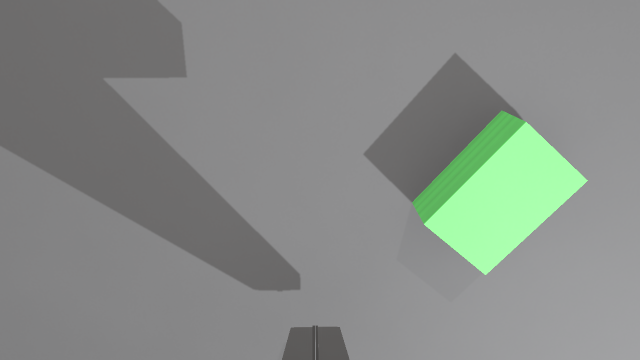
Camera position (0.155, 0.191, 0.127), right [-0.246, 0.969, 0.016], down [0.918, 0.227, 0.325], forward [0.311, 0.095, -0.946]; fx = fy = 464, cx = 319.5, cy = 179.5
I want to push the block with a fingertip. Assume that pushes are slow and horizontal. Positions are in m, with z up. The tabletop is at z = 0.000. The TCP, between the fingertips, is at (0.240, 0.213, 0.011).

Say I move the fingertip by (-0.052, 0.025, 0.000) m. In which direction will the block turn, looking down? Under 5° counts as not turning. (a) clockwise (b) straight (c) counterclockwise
a

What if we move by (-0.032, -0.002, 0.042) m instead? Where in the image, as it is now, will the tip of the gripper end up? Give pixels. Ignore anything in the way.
(348, 335)

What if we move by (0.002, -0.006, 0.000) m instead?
(293, 333)

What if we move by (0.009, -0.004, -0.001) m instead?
(296, 352)
